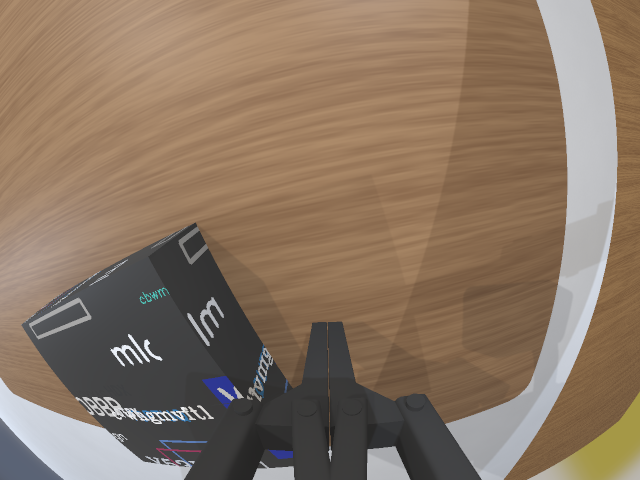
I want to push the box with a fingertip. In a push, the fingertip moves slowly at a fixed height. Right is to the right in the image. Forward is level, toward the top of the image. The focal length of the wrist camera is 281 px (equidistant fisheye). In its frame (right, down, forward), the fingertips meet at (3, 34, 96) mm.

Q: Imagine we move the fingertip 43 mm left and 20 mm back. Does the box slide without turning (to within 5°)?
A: Yes.

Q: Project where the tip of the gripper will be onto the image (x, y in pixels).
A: (221, 368)

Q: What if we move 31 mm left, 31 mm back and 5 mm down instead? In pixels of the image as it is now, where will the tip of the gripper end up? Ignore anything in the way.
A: (255, 381)

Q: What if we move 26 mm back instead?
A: (326, 384)

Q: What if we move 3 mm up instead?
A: (327, 341)
